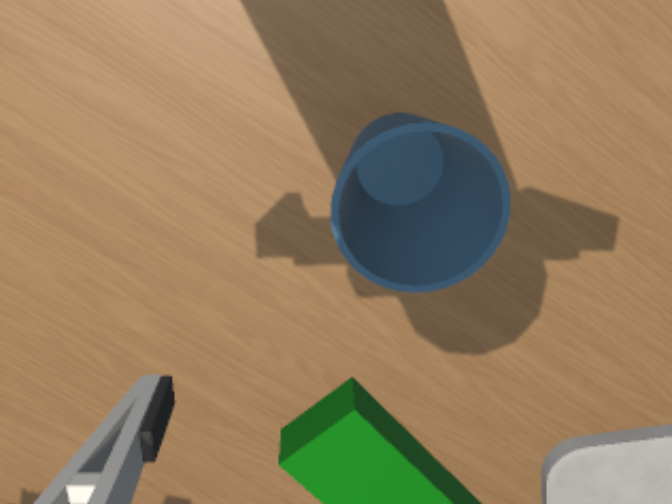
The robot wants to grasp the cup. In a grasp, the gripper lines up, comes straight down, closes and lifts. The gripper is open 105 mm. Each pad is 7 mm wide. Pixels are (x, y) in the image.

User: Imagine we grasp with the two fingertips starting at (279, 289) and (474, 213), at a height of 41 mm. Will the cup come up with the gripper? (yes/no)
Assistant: no
